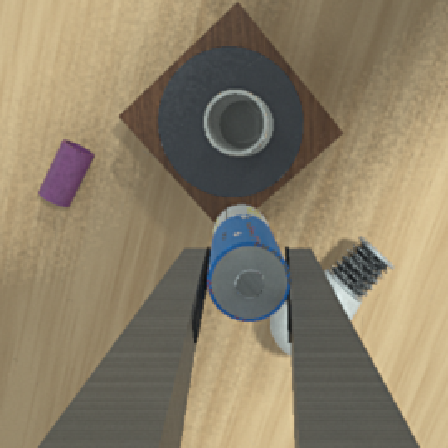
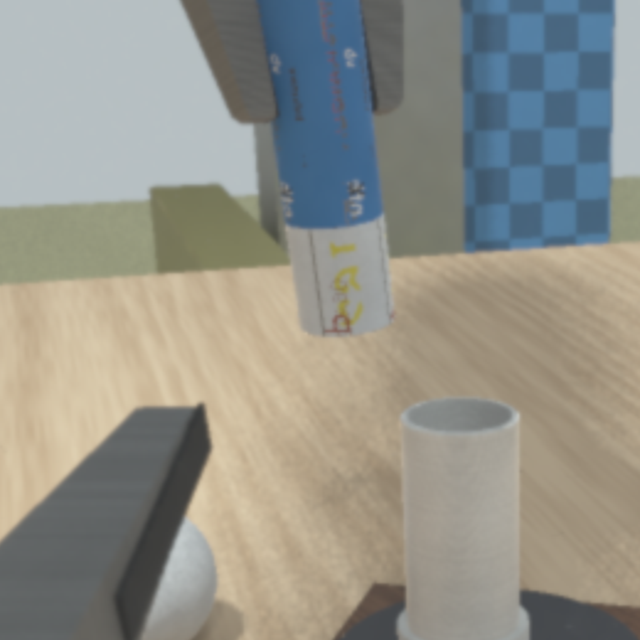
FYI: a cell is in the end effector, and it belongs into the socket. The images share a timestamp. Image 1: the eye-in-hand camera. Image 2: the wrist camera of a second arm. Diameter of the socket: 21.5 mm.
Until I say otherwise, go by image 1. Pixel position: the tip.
(241,232)

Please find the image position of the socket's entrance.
(235,122)

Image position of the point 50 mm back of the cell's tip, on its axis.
(246,264)

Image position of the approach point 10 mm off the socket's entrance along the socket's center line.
(233,122)

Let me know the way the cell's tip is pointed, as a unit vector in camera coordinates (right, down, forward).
[-0.09, -0.25, 0.96]

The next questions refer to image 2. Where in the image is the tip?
(347,323)

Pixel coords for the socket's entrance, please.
(459,414)

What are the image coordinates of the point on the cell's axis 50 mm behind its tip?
(318,91)

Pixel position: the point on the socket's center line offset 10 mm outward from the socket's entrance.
(459,367)

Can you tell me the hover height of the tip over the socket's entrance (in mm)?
11.1 mm

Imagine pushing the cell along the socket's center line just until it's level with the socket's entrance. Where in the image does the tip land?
(350,371)

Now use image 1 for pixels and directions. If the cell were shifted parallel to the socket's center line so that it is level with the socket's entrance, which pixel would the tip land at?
(243,227)

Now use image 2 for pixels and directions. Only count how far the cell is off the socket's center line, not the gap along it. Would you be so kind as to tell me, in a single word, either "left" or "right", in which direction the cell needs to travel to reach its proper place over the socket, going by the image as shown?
right

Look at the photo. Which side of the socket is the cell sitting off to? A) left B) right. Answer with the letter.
A

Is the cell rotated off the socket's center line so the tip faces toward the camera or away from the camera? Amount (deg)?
Away, 2.6°

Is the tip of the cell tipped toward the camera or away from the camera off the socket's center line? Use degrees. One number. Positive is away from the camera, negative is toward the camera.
2.6

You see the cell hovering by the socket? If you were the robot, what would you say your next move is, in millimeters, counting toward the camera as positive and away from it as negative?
+32.8 mm

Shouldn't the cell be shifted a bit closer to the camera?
Yes

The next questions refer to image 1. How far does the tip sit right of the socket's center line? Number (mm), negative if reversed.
2.2

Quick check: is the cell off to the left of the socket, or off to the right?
It's off to the right.

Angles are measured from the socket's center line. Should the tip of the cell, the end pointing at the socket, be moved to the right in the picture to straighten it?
Yes
